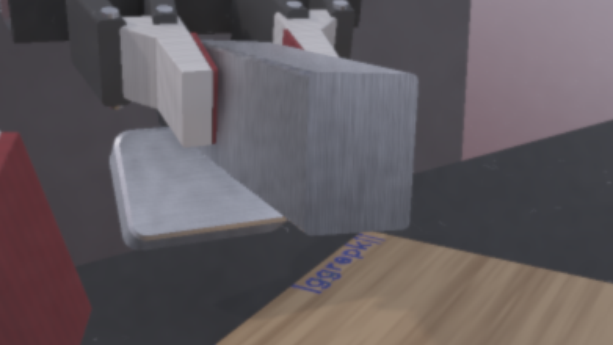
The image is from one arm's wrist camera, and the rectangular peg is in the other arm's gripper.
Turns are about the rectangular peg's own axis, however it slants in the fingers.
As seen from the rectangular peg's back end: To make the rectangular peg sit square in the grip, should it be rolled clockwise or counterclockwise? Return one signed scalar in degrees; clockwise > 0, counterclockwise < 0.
5
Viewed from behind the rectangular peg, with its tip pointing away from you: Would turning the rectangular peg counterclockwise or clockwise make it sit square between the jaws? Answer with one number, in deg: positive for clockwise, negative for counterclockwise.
5
